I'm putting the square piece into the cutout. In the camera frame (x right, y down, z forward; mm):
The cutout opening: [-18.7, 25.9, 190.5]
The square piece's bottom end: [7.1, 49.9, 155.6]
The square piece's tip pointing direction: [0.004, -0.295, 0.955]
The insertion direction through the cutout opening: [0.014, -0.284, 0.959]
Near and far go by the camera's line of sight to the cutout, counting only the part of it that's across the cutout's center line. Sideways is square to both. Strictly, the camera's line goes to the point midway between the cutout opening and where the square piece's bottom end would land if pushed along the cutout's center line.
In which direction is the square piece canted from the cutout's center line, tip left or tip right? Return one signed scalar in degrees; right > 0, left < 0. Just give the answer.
-1
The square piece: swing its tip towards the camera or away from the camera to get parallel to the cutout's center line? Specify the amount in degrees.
1 degree away
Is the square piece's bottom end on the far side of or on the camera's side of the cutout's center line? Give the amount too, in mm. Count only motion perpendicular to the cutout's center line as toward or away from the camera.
10.6 mm to the far side
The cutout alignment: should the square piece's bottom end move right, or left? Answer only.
Left
